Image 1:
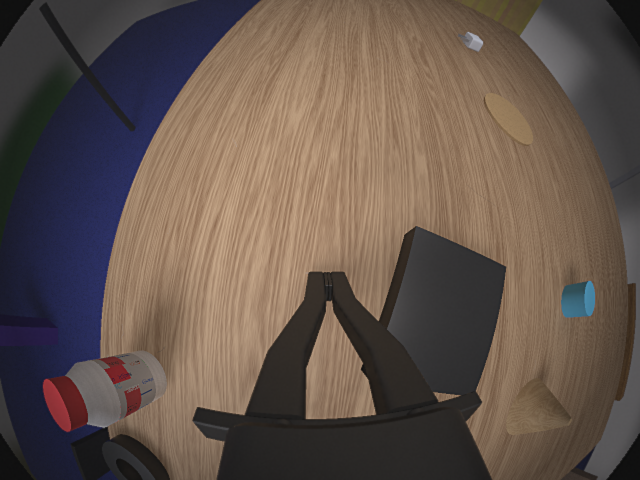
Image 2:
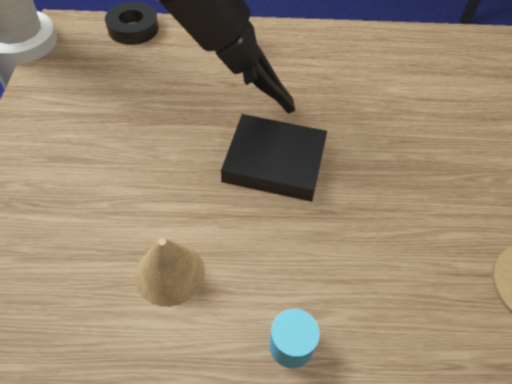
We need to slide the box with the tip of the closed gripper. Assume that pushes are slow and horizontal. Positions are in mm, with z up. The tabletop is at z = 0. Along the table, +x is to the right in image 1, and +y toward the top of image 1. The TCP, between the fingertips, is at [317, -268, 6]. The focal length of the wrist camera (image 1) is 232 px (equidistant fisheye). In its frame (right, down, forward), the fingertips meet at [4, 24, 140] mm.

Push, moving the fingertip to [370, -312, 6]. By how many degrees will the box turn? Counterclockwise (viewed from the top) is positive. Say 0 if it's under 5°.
29
